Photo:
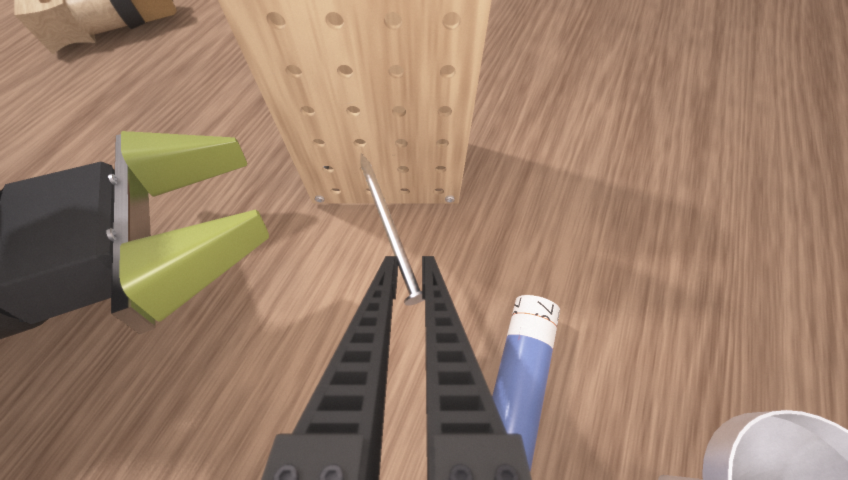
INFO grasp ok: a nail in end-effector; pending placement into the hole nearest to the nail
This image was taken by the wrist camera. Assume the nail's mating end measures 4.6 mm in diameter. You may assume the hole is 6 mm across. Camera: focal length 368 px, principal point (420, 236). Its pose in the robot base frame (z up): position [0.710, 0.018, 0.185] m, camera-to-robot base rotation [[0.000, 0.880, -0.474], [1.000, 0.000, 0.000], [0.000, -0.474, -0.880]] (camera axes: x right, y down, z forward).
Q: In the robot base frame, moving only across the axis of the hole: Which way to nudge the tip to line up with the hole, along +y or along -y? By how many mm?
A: -y, 1.4 mm
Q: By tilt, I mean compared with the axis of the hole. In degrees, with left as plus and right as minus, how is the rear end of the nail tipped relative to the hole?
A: -20°
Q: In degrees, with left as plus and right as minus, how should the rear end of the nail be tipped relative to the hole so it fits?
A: +20°
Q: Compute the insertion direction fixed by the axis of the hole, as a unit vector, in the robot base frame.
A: [-1.00, 0.00, 0.00]
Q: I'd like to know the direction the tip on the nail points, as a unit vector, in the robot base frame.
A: [-0.94, -0.35, 0.01]
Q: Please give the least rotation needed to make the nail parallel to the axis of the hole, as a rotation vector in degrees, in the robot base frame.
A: [0, -1, -21]
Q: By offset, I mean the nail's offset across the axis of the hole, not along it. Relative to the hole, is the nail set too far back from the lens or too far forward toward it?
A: Too far forward toward the lens, 1.5 mm.
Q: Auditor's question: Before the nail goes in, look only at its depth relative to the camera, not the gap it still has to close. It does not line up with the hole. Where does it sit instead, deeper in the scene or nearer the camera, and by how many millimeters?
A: Nearer the camera, 1.5 mm
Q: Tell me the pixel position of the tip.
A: (361, 153)
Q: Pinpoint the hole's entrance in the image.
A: (360, 143)
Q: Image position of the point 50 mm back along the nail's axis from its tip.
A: (396, 245)
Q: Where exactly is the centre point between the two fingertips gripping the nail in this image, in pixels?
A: (409, 264)
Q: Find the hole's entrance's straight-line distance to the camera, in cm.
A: 18.0 cm
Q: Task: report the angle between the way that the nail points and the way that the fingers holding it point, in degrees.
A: 36 deg
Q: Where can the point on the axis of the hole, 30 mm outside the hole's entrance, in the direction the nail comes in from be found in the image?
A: (354, 196)
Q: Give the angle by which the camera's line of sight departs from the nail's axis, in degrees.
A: 49 deg
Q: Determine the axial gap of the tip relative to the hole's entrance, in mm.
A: 7.3 mm
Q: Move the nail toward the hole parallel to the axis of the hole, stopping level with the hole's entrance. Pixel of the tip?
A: (362, 141)
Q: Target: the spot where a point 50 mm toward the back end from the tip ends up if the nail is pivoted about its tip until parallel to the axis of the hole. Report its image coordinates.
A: (351, 252)
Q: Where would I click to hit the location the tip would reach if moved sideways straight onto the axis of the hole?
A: (358, 155)
